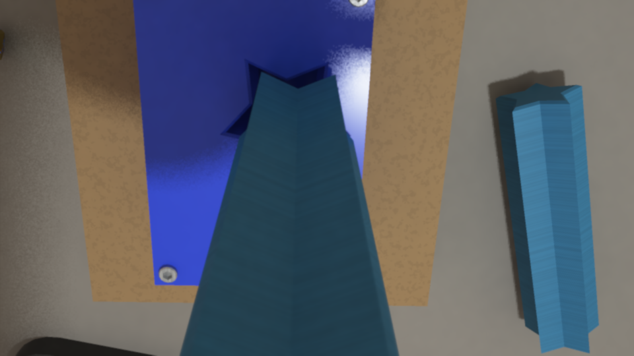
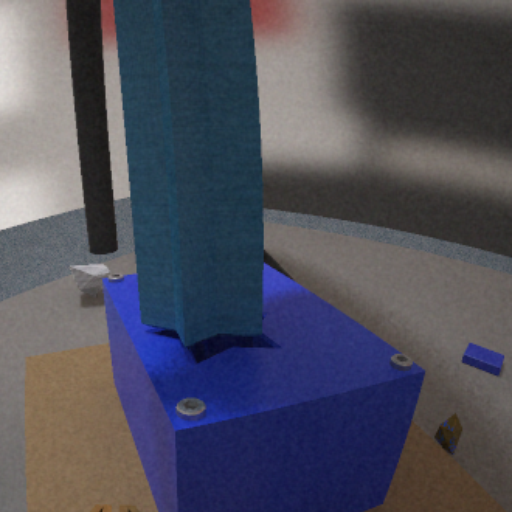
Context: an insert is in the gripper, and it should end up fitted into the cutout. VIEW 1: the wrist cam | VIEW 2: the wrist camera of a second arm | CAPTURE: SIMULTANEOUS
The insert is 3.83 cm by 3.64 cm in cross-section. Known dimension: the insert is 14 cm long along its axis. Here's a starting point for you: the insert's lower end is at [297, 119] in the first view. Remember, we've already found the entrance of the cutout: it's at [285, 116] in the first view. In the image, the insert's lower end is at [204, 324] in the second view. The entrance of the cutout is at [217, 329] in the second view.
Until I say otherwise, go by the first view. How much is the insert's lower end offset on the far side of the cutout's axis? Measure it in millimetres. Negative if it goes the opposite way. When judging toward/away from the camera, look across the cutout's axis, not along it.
1
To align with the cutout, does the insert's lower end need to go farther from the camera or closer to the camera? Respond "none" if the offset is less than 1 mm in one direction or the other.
none
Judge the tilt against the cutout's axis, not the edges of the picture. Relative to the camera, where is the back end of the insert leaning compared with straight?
Away from the camera
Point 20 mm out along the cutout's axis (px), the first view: [284, 134]
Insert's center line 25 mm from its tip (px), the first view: [296, 148]
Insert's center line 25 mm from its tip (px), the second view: [202, 246]
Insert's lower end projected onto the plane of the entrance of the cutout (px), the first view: [297, 118]
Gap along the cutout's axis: 2 mm
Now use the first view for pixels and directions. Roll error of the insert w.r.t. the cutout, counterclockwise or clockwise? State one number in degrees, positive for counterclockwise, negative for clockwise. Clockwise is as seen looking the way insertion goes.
0
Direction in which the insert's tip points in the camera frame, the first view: [-0.02, -0.43, 0.90]
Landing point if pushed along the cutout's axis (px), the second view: [204, 330]
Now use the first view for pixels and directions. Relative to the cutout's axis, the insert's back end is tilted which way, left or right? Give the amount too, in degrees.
0°
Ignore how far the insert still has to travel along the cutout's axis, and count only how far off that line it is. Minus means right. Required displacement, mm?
4 mm
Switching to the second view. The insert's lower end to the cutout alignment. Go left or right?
Right
